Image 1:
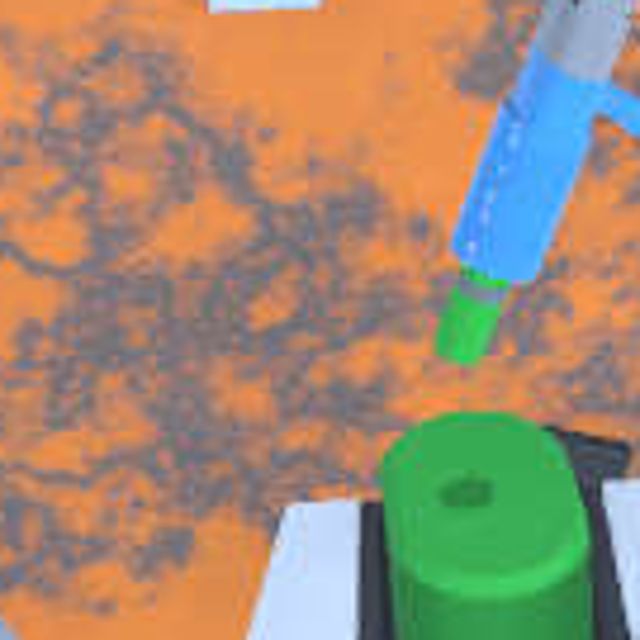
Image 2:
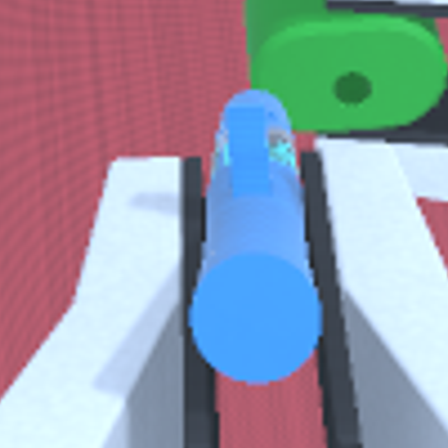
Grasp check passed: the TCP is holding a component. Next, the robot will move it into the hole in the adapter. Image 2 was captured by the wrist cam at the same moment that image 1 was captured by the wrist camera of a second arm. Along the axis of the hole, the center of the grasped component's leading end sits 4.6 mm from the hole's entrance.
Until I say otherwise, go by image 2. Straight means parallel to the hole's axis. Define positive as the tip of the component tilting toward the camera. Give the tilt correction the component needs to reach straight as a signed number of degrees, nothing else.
22.8

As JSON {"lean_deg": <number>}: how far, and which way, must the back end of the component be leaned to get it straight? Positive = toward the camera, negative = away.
{"lean_deg": -22.8}

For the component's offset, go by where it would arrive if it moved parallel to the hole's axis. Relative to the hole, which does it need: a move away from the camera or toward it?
away

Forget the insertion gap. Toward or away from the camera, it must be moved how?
Away from the camera
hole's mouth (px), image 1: (465, 491)
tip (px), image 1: (456, 350)
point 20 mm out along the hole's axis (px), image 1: (446, 236)
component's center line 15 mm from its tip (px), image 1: (527, 169)
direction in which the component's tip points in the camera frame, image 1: [-0.29, 0.87, 0.40]
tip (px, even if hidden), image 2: (254, 110)
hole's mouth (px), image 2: (352, 89)
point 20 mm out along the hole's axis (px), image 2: (372, 202)
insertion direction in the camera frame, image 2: [0.02, -0.38, 0.92]
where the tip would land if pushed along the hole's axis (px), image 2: (252, 86)
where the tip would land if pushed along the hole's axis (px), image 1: (460, 404)
